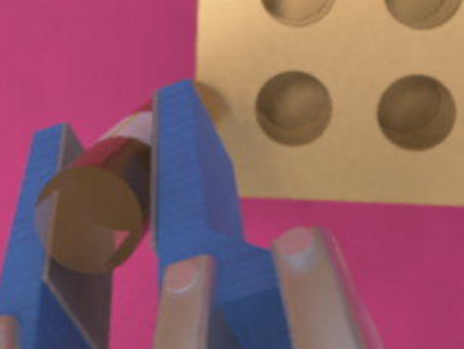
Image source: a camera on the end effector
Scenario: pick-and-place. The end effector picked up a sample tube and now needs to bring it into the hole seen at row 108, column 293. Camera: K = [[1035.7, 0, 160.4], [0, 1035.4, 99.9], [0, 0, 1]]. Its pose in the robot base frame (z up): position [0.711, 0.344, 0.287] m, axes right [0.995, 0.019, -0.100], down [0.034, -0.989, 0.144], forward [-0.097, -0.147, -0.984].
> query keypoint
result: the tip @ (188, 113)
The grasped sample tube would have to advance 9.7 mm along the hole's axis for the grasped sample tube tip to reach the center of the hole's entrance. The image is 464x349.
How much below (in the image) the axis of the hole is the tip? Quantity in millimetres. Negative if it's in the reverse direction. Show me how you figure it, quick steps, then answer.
Tip at (188, 113), hole at (293, 108)
Gap along the axis ≈ 9.7 mm
Pushed straight in, it lands at (191, 106)
Its miss has a component of 0.4 px toward the top of the picture
Scale that way ≈ 4.38 px/mm
Offset = 0.4 / 4.38 = 0.1 mm
Final answer: -0.1

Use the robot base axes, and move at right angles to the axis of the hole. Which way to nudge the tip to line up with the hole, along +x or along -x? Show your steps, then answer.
Move right ≈ 23.0 mm, along [1.00, 0.02, 0.00]
Move toward the bottom of the picture ≈ 0.1 mm, along [0.02, -1.00, 0.00]
x: 23.0 × 1.0 + 0.1 × 0.02 = 23.0 mm
Final answer: +x

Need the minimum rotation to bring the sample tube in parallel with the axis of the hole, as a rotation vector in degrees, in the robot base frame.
[-1, 5, 0]

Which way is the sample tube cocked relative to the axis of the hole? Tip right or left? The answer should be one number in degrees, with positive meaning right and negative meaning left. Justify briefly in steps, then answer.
Tip at (188, 113)
50 mm back along its center line: (139, 165)
If it were straight, that would be at (166, 159)
The difference has a component of 27.3 px left
At about 5.84 px/mm, that's 27.3 / 5.84 = 4.7 mm
Its back end leans asin(4.7 / 50) = 5° that way, so its tip points right
Final answer: 5

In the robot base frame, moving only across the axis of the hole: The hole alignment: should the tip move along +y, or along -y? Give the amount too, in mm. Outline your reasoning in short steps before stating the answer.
Move right ≈ 23.0 mm, along [1.00, 0.02, 0.00]
Move toward the bottom of the picture ≈ 0.1 mm, along [0.02, -1.00, 0.00]
y: 23.0 × 0.02 + 0.1 × -1.0 = 0.4 mm
Final answer: 0.4 mm +y

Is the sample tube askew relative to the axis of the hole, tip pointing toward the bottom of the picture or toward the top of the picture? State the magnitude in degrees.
1 degree up

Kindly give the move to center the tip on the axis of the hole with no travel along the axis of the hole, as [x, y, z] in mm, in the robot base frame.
[23.0, 0.3, 0.0]

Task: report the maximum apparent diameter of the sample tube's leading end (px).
64

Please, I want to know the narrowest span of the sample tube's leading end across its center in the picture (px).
62

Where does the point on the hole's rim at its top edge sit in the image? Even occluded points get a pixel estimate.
(294, 70)

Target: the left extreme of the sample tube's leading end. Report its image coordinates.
(156, 112)

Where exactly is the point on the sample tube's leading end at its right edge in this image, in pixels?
(220, 114)

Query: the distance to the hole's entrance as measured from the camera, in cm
23.4 cm

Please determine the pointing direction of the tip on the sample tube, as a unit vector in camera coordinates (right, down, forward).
[0.19, -0.17, 0.97]

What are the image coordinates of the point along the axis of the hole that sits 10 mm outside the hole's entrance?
(294, 116)

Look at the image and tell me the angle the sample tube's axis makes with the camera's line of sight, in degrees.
14
